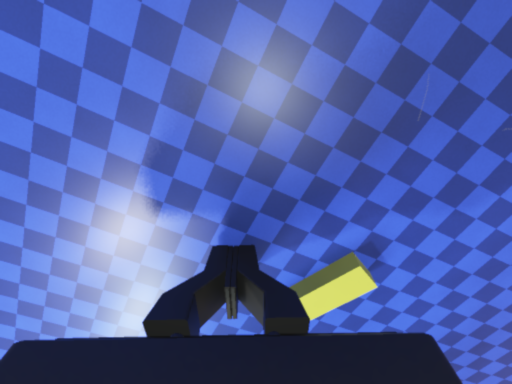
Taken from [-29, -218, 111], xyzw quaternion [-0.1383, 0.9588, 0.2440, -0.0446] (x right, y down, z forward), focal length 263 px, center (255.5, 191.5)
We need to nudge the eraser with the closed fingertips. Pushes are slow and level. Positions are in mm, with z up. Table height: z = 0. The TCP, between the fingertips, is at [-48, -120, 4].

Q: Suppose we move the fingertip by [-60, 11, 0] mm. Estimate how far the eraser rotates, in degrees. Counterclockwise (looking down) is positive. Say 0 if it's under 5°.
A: 51
